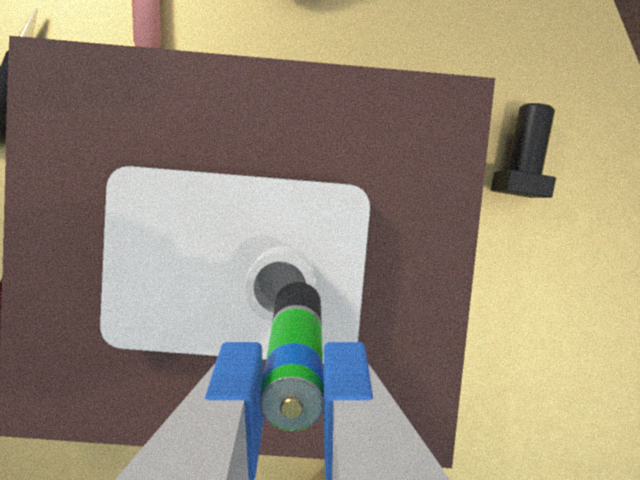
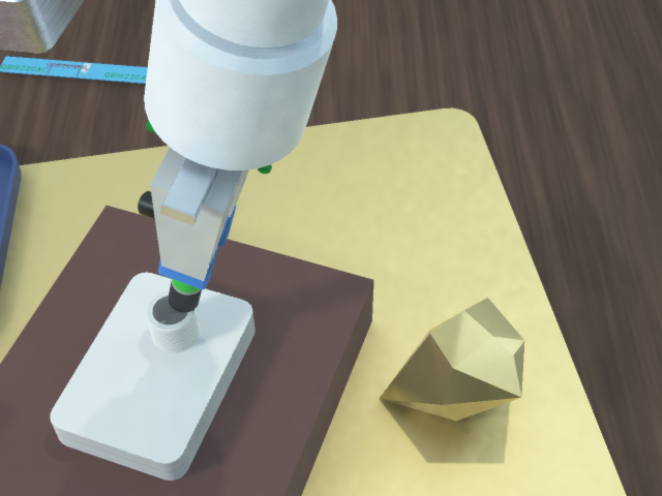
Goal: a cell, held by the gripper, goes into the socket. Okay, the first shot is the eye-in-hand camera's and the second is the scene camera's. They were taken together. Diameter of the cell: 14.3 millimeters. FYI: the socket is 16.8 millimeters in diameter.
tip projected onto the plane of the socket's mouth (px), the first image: (298, 301)
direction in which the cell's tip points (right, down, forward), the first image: [0.00, -0.34, 0.94]
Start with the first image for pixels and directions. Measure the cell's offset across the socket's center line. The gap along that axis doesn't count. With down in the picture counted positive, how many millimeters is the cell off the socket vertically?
4 mm
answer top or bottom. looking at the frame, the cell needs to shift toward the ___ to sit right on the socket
top
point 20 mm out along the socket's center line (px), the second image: (164, 283)
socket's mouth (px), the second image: (170, 309)
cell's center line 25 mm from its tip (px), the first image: (295, 344)
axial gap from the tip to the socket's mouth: 2 mm
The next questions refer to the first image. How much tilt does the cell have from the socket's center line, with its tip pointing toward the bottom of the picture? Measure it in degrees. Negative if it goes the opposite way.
-15
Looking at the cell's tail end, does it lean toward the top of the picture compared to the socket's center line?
no
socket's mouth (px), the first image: (280, 287)
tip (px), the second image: (183, 299)
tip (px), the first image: (298, 302)
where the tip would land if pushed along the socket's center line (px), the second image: (183, 301)
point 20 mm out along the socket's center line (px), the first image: (276, 300)
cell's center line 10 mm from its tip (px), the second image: (185, 288)
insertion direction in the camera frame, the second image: [0.01, 0.63, 0.78]
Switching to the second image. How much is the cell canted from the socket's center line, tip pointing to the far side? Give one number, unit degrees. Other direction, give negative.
8
